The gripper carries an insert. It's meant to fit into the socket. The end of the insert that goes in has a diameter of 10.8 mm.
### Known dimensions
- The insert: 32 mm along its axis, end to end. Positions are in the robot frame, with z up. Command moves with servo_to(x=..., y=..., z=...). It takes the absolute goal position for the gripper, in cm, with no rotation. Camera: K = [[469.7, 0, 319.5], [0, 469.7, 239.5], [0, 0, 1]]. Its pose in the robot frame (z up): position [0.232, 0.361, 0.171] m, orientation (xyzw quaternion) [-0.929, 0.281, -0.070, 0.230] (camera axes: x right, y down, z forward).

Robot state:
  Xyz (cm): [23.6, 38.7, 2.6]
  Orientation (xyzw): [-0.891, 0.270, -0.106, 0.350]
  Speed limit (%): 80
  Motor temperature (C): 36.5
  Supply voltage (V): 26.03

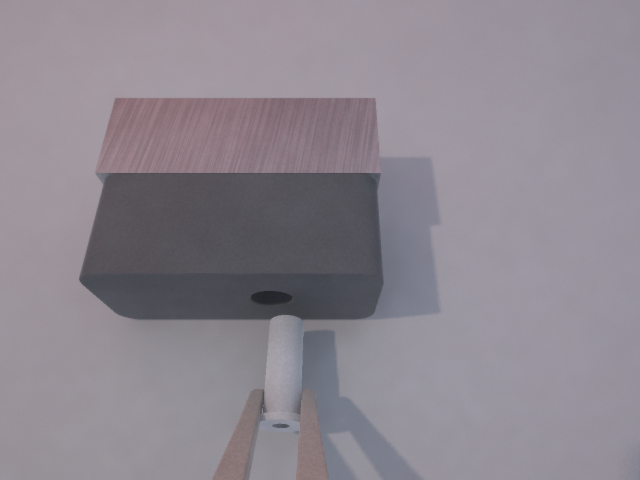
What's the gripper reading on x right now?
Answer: 23.6 cm
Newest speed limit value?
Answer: 80%
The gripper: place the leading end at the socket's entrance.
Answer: servo_to(x=23.5, y=39.4, z=3.2)
